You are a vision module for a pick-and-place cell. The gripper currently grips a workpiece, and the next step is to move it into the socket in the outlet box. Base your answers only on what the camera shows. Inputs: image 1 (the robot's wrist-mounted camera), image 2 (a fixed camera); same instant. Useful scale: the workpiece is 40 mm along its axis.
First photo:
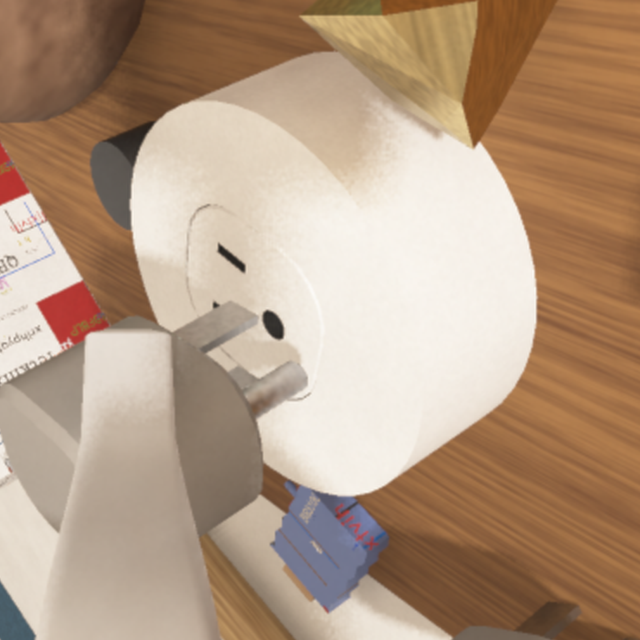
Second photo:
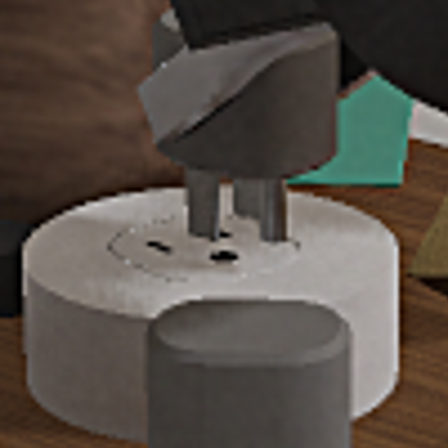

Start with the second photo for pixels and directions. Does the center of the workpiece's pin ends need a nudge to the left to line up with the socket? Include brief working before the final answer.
Tip at [248, 233], socket at [205, 247]
Gap along the axis ≈ 5.9 mm
Pushed straight in, it lands at [249, 264]
Its miss has a component of 43.8 px to the right
Scale that way ≈ 5.53 px/mm
Offset = 43.8 / 5.53 = 7.9 mm
Final answer: yes
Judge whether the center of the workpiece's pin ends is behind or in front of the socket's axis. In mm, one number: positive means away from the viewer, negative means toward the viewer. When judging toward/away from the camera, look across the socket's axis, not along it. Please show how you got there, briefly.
The second photo: tip at [248, 233], socket at [205, 247]
The first photo: tip at [271, 357], socket at [249, 304]
Let g be the gap along the axis, d the offset away from the second photo's camera, and s the offset to the right in the second photo
s ≈ 7.9 mm
In the second photo it looks 2.3 mm out along the axis: 0.94 g + 0.35 d = 2.3
In the first photo it looks 8.7 mm across the axis (down is positive): -1.0 d - 0.02 s = 8.7
Solving: g = 5.7 mm, d = -8.9 mm
Final answer: -8.9
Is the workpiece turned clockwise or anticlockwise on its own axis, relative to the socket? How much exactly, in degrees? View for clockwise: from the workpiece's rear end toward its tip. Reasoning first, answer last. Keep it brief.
Across its tip, its midline runs from [213, 224] to [284, 244]
Matched to the socket, that would run from [222, 221] to [276, 247]
So it's rolled about 14° anticlockwise
Final answer: 14° anticlockwise
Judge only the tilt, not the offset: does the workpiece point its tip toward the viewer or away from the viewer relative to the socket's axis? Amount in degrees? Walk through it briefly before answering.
If it were straight, the workpiece would be seen about 69° from end-on
It's seen about 69° from end-on
Its rear end leans 69 - 69 = 0°
Final answer: 0°
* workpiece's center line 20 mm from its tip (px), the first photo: [168, 419]
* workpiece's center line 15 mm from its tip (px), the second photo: [247, 155]
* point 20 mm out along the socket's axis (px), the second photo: [203, 143]
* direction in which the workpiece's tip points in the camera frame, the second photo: [0.01, 0.92, 0.38]
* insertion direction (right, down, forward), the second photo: [0.00, 0.93, 0.37]
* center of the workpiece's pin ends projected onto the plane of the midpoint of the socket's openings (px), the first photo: [300, 341]
